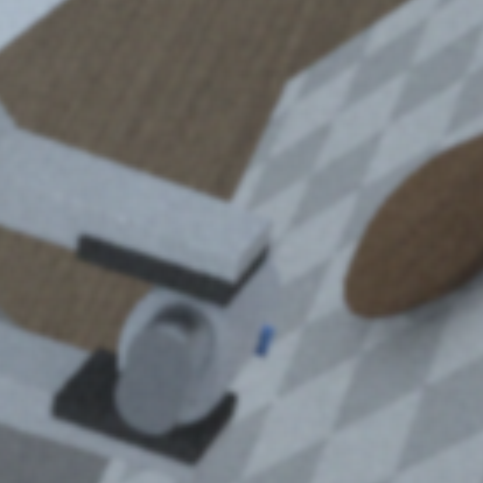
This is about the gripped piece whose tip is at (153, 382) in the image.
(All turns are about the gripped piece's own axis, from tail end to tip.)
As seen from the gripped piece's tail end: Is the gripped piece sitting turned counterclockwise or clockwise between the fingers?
Counterclockwise
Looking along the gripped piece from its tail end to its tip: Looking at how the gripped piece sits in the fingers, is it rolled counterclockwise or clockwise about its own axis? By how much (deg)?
Counterclockwise, 5 deg
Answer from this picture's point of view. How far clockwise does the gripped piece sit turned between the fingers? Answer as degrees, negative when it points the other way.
+5
